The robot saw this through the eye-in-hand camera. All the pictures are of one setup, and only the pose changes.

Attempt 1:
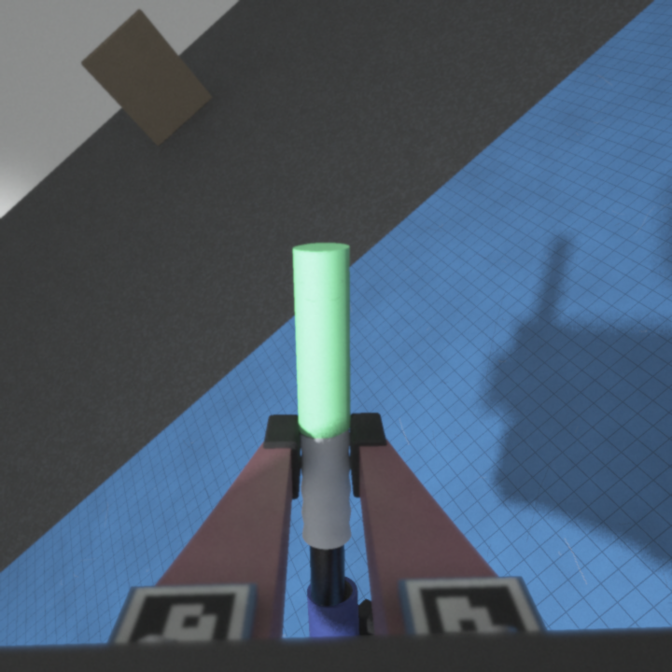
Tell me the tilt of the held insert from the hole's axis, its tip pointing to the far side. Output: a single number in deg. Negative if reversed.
2
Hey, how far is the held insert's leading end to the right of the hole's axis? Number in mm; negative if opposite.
-1
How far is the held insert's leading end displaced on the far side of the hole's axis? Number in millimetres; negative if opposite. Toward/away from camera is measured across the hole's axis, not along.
-3

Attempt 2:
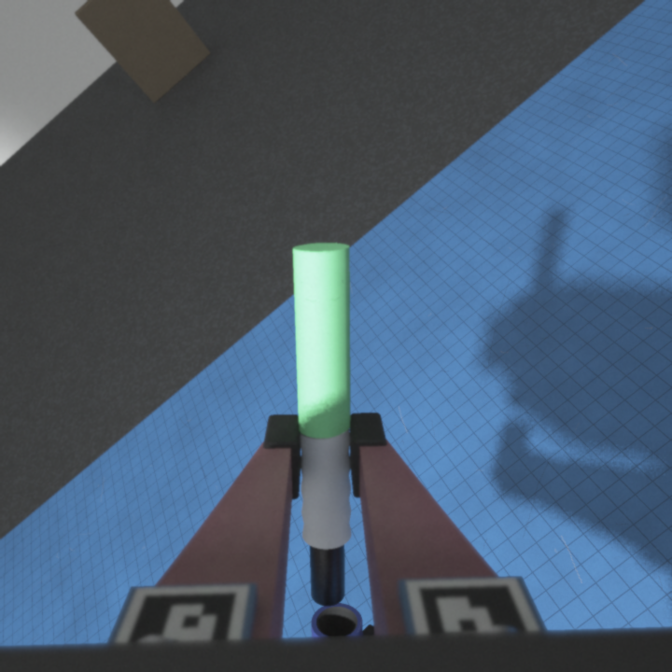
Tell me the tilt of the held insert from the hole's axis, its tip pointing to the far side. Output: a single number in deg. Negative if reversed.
-2
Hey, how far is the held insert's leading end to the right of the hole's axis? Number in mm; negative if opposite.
-2
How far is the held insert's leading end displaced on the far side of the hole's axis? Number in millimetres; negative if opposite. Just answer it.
1

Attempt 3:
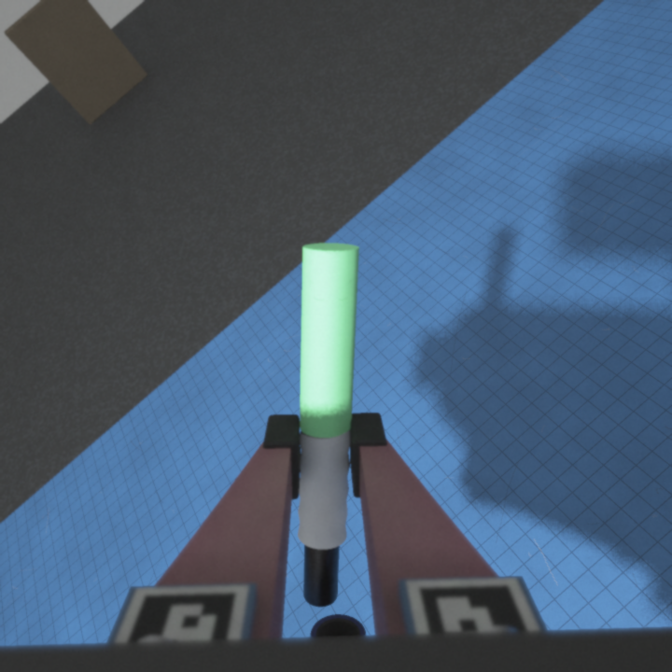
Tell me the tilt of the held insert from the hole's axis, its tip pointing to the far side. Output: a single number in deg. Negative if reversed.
0
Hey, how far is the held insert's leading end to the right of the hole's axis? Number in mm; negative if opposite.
-4
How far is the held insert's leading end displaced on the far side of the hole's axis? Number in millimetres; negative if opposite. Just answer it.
11

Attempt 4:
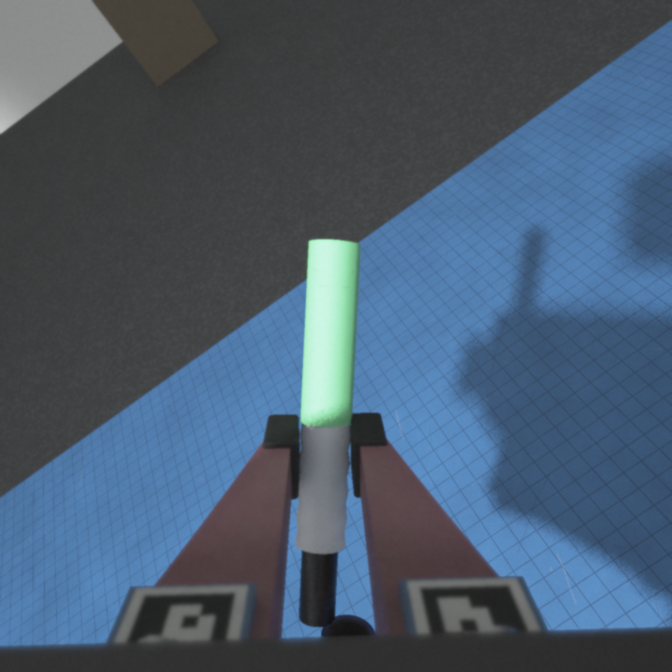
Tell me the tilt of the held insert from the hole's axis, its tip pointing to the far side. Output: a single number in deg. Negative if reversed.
-17
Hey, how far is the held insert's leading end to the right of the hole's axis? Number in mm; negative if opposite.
-8

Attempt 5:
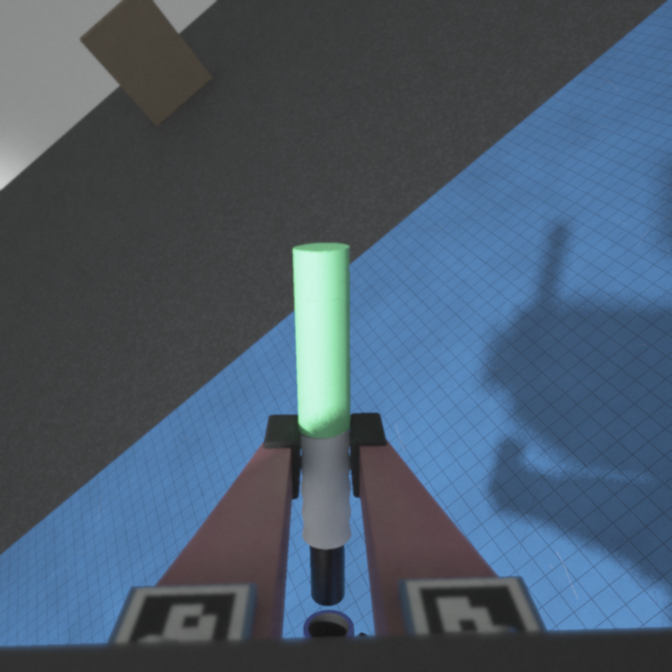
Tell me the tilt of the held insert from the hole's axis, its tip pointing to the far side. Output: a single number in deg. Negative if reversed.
0
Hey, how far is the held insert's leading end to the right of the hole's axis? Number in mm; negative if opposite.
0
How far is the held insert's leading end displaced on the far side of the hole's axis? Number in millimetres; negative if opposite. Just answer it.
0

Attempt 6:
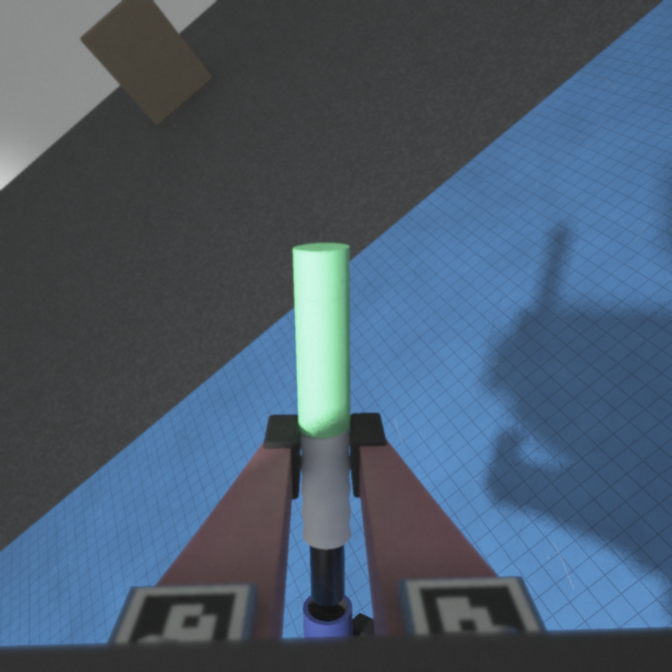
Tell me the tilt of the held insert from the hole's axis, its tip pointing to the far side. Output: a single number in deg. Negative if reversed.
0
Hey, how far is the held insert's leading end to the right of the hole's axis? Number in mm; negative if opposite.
0
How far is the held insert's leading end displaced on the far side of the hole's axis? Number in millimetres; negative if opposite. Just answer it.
-5

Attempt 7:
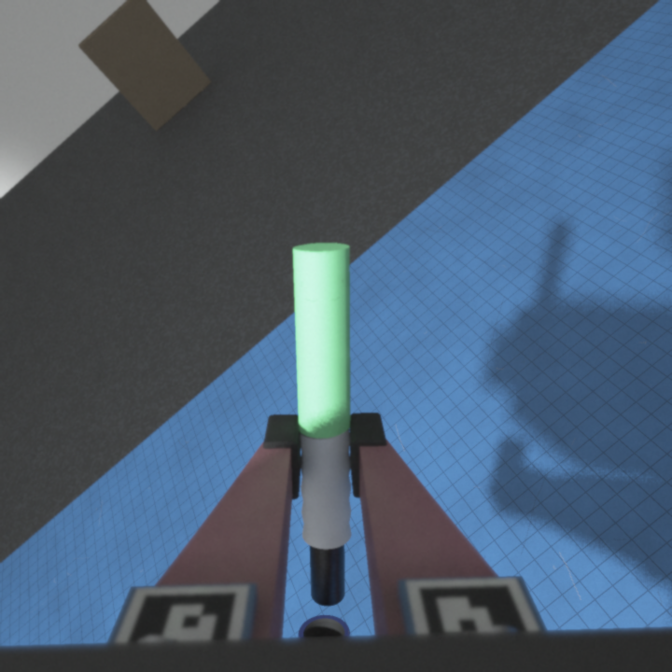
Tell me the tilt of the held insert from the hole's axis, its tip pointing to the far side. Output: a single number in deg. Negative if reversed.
0
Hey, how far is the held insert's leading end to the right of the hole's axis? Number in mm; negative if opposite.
1
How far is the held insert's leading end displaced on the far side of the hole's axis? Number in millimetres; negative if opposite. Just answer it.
3

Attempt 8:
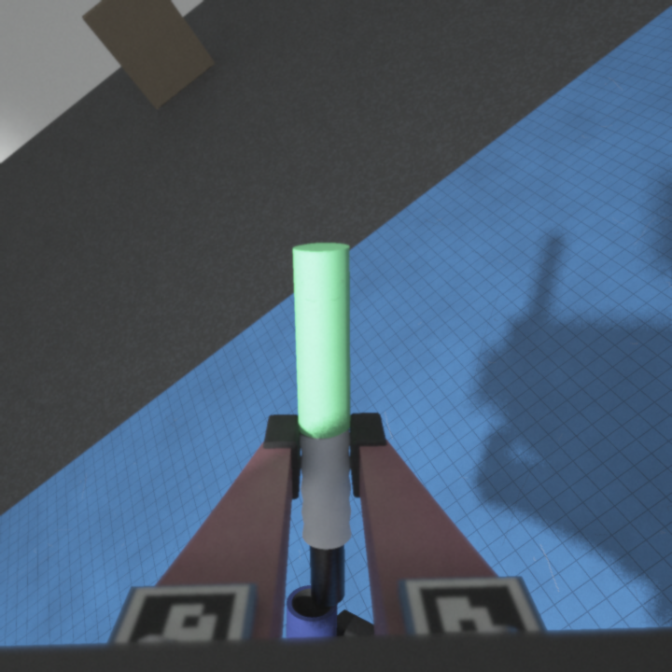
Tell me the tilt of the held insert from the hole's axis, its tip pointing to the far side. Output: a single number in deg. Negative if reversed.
-1
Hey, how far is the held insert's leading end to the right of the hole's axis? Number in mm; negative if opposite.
4
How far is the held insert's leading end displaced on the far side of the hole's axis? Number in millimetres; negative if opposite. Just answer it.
-2
